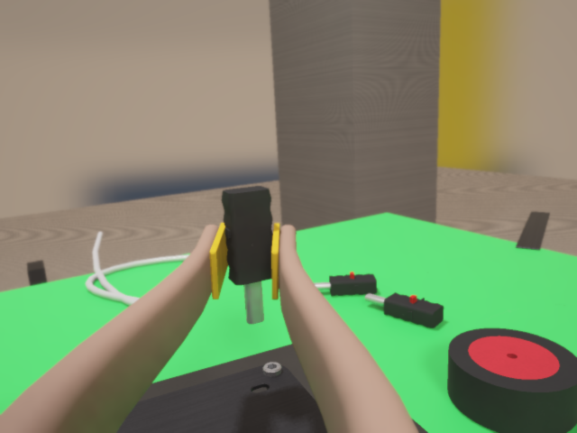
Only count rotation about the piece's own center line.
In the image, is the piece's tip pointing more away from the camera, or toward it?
away
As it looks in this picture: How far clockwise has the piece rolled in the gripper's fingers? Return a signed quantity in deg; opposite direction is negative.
-25
